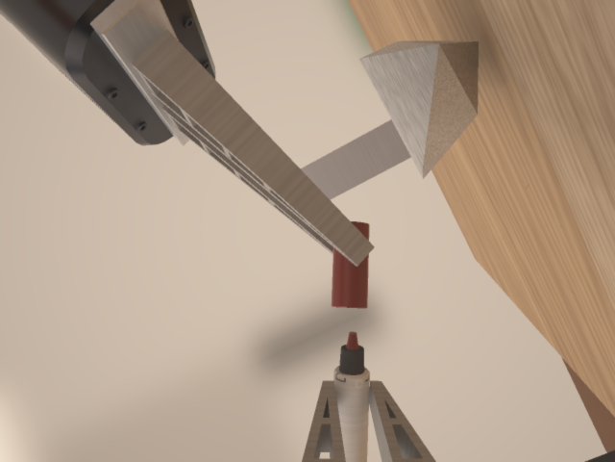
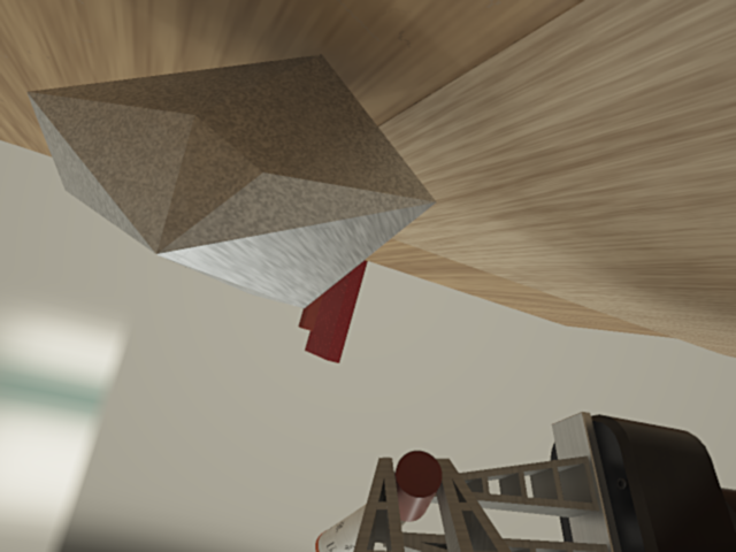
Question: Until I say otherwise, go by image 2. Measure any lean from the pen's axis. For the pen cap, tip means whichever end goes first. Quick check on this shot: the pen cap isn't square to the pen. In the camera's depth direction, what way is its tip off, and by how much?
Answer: Away from the camera, 12.3°
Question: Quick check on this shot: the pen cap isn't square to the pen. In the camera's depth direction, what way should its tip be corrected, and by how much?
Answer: Toward the camera, 12.3°
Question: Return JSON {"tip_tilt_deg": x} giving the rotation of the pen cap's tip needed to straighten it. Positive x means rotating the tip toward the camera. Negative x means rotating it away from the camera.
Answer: {"tip_tilt_deg": 12.3}
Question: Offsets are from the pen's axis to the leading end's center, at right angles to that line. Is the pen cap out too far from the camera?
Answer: No
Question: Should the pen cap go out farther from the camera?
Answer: Yes
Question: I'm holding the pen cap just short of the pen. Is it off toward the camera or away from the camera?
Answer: It's off toward the camera.
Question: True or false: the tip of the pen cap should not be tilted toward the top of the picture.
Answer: False
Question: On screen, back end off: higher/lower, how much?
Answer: Higher, 8.7°
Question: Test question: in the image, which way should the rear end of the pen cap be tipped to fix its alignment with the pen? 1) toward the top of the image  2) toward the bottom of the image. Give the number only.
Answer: 2
